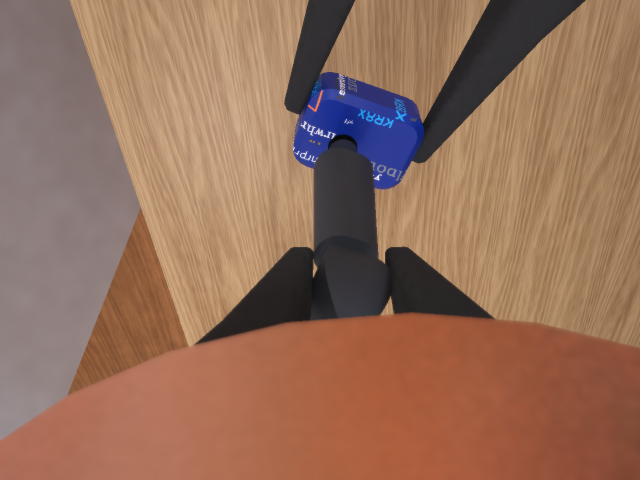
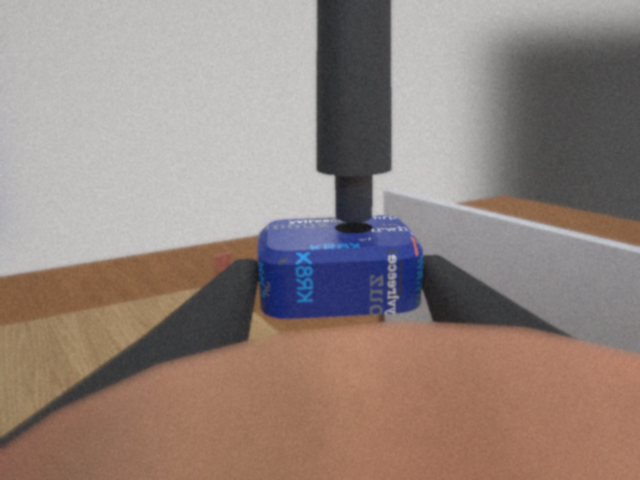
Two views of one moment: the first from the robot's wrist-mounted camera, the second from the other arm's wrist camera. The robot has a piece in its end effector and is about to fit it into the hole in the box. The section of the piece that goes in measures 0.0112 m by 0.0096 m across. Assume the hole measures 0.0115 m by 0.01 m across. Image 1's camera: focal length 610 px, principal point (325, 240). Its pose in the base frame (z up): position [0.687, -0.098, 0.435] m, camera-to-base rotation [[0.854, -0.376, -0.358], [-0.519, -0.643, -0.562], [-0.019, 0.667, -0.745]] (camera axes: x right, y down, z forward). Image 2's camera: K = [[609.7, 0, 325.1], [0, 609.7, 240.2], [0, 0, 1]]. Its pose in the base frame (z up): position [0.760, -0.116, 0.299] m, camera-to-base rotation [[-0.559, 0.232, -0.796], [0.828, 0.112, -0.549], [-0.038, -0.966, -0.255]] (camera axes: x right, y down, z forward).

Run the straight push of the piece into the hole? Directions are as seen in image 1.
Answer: Yes. It's lined up and straight, so slide it straight in.
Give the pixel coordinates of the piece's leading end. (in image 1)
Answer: (342, 151)
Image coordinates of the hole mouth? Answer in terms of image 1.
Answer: (342, 147)
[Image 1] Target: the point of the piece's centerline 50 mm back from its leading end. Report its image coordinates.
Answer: (345, 243)
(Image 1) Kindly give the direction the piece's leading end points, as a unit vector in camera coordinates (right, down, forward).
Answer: [0.01, -0.61, 0.80]
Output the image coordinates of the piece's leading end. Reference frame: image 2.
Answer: (353, 217)
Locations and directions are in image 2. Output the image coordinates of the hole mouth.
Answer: (353, 227)
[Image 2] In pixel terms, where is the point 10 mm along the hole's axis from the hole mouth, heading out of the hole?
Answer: (353, 189)
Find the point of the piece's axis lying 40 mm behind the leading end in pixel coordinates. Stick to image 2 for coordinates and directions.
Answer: (353, 53)
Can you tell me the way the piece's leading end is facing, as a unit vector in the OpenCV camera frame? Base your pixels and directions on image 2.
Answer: [0.01, 0.94, 0.33]
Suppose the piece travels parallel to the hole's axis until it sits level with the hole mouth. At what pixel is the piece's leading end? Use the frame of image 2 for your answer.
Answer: (353, 227)
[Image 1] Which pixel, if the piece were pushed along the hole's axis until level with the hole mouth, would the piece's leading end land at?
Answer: (342, 147)
